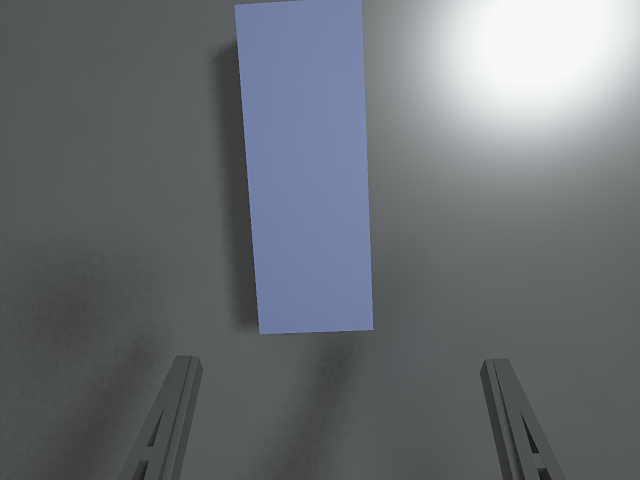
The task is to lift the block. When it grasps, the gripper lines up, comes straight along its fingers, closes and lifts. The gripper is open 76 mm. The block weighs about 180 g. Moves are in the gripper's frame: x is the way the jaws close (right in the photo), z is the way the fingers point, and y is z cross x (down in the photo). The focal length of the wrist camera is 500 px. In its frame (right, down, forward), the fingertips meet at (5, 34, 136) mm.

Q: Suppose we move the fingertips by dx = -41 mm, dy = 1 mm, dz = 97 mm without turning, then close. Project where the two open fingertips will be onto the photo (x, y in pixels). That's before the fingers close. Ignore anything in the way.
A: (149, 157) and (332, 156)

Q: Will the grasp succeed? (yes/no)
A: no

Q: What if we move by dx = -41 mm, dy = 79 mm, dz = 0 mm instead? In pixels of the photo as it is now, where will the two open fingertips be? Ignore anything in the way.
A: (136, 469) and (331, 473)

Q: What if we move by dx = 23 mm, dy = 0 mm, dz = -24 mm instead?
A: (277, 450) and (602, 456)

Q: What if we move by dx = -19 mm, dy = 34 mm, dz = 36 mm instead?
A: (187, 326) and (391, 328)

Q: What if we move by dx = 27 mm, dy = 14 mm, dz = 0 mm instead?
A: (301, 389) and (566, 392)

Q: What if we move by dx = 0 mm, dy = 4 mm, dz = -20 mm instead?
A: (189, 440) and (493, 445)

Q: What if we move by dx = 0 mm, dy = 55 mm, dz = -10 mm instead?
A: (227, 474) and (454, 478)

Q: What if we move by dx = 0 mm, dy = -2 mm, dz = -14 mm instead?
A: (189, 408) and (494, 412)
